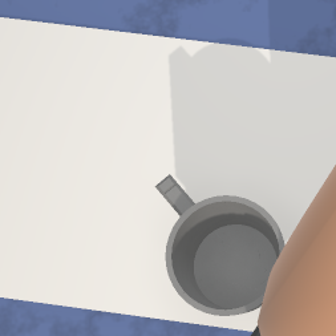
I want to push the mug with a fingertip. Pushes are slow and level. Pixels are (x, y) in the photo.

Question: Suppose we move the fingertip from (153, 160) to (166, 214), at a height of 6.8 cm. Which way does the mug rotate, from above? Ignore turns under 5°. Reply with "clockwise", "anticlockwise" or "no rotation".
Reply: anticlockwise
